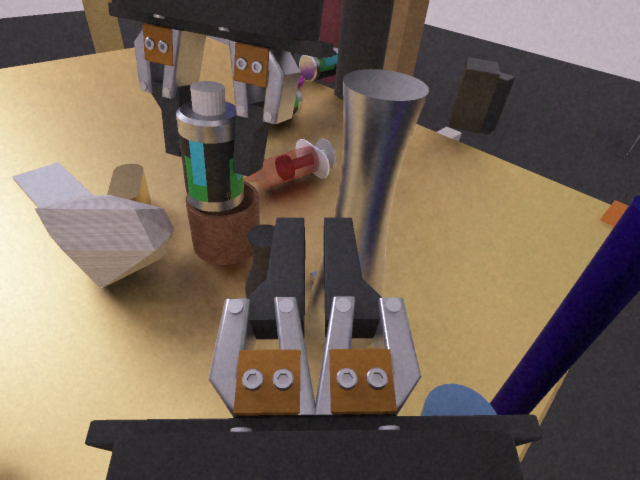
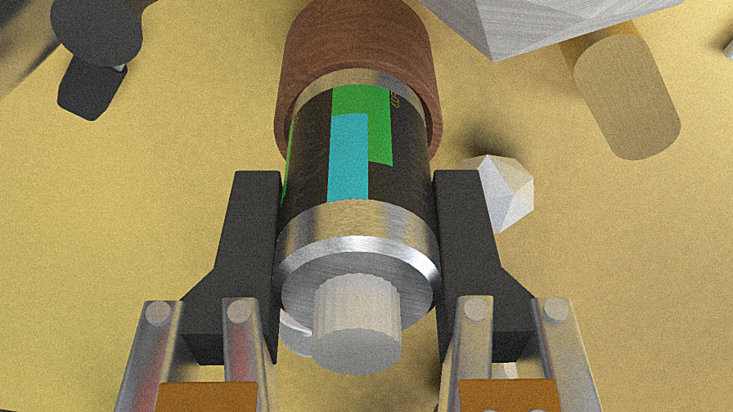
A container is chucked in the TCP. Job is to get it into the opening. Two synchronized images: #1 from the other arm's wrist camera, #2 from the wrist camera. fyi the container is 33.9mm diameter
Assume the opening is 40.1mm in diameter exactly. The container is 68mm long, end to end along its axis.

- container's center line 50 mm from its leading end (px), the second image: x=357, y=274

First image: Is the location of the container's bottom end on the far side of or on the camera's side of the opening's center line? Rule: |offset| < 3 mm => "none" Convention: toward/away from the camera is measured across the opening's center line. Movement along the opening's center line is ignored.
camera's side
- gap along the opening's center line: 3 mm
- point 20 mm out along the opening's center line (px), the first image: x=219, y=169

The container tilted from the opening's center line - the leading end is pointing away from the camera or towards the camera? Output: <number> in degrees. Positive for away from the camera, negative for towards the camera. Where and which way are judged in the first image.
-1
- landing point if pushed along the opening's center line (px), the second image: x=358, y=111
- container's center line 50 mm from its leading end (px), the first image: x=210, y=120
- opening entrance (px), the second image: x=358, y=133
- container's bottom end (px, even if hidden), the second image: x=358, y=118
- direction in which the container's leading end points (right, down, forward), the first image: [-0.10, 0.77, 0.62]
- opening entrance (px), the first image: x=222, y=196
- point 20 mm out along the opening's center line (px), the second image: x=358, y=184

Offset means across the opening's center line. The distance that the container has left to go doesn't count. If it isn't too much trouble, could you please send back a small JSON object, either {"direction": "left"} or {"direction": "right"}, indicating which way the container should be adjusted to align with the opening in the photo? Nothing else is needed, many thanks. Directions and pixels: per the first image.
{"direction": "right"}

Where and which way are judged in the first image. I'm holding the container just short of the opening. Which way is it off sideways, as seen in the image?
Left.
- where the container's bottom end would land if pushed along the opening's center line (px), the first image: x=216, y=202
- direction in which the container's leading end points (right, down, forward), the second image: [0.00, -0.73, 0.68]
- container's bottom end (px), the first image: x=216, y=198

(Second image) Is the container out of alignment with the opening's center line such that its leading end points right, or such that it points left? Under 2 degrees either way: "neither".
neither
